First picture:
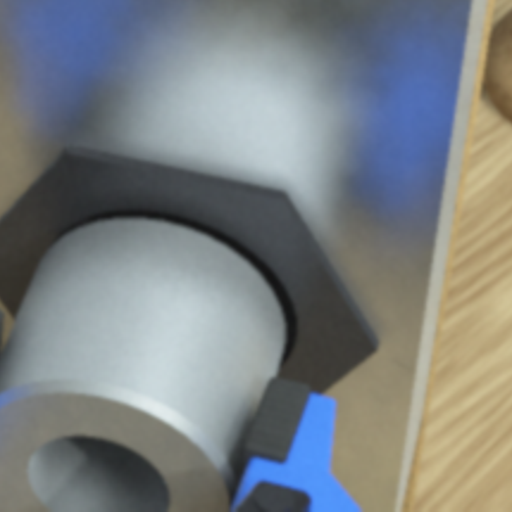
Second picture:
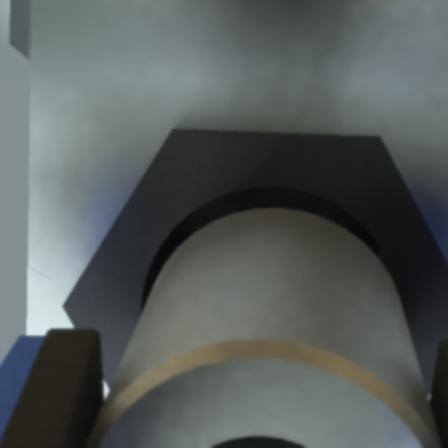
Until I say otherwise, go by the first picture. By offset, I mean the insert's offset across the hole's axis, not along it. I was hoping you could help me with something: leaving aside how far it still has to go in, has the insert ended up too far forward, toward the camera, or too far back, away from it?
forward
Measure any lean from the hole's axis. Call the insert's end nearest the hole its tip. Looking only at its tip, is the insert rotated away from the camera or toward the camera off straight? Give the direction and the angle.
Away from the camera, 4°
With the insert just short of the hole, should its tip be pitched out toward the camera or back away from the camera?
Out toward the camera
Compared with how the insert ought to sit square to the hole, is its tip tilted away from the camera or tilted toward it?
Away from the camera
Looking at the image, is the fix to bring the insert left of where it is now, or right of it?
The fix is to bring it right.
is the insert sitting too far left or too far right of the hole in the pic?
too far left
